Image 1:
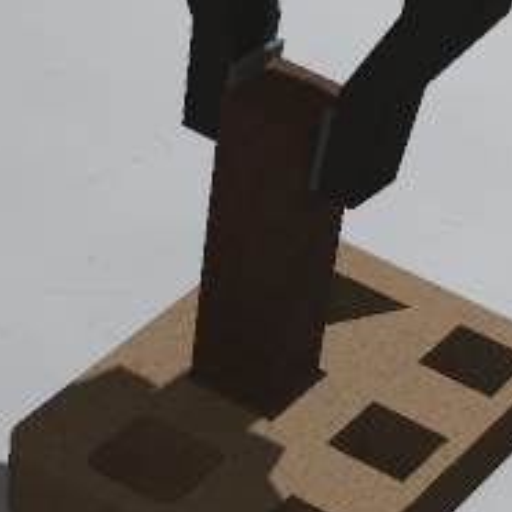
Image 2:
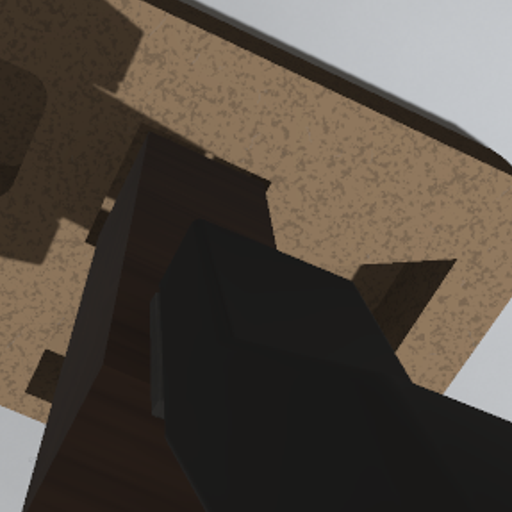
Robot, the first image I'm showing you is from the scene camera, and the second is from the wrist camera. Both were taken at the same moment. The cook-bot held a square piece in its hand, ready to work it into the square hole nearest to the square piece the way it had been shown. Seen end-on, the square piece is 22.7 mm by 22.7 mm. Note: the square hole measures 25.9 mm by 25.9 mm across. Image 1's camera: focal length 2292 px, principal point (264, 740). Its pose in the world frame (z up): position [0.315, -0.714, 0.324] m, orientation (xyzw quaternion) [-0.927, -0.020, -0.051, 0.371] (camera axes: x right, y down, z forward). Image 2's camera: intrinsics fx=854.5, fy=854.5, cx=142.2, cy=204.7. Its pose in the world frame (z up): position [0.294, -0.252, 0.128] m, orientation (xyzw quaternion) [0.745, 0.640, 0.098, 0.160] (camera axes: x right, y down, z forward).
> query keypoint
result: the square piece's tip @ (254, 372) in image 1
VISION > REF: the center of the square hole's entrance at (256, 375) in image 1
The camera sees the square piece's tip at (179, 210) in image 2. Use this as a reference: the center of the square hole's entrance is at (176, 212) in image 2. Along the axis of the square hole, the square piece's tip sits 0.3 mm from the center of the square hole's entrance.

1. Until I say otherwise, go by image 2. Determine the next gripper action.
It's lined up and straight, so push it straight in.

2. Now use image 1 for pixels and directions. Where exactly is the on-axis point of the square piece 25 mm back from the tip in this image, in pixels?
(265, 288)

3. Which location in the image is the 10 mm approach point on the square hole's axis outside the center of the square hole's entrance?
(260, 342)

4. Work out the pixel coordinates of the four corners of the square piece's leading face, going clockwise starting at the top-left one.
(189, 374), (242, 332), (318, 370), (267, 414)

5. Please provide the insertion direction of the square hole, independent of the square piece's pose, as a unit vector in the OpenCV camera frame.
[-0.11, 0.69, 0.72]

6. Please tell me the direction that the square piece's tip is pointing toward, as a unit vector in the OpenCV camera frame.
[-0.11, 0.68, 0.72]

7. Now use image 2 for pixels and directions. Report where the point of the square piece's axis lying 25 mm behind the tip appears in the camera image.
(175, 269)

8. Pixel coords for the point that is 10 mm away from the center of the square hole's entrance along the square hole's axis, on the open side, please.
(174, 234)

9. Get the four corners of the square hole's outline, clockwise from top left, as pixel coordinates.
(141, 121), (272, 181), (208, 296), (84, 242)

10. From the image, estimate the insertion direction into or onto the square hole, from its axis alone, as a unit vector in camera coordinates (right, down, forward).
[0.06, -0.36, 0.93]

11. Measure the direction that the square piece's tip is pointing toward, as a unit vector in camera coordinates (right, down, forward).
[0.06, -0.37, 0.93]

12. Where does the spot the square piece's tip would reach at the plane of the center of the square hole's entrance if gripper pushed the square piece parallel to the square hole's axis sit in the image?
(179, 209)

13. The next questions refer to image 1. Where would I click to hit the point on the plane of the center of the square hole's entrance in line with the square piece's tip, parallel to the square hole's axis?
(254, 373)
